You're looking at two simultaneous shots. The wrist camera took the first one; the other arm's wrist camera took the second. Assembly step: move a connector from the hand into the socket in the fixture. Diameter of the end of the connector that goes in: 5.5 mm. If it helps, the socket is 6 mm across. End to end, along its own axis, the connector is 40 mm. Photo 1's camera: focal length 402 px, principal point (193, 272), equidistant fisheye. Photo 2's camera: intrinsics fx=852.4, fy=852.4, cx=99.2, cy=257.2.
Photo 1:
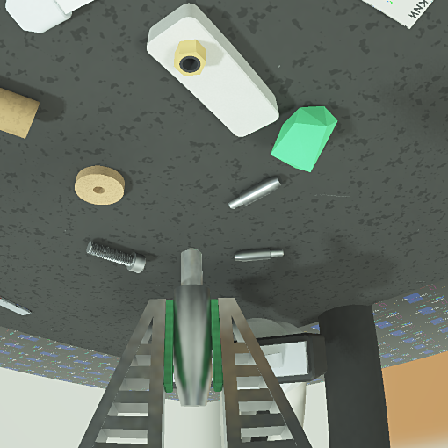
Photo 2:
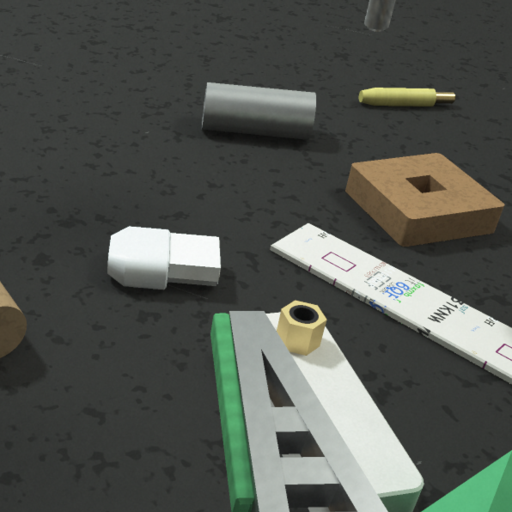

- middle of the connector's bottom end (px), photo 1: (191, 251)
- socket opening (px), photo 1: (190, 64)
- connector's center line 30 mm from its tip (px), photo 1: (193, 365)
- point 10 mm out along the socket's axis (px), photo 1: (189, 78)
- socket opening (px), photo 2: (303, 314)
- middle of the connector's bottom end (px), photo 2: (375, 28)
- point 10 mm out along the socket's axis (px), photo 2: (310, 286)
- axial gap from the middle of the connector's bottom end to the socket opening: 85.0 mm
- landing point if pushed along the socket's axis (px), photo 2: (306, 315)
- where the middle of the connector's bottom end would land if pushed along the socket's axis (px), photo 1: (191, 64)
